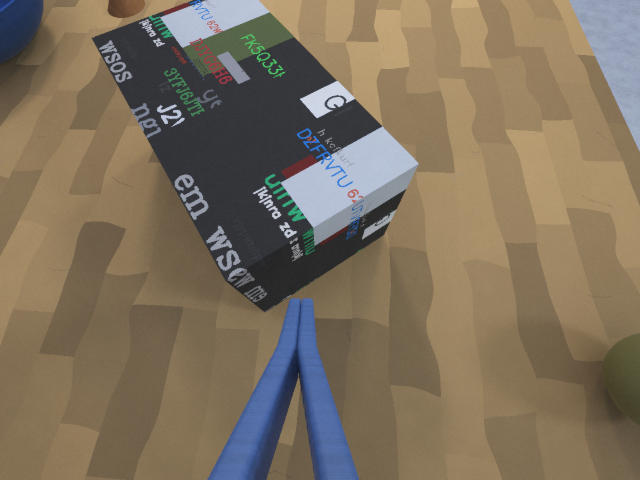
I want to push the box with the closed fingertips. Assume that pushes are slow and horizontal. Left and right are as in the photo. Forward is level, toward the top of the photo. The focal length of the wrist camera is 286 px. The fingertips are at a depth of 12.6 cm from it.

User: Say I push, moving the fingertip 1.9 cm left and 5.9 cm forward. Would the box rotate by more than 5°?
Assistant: No.
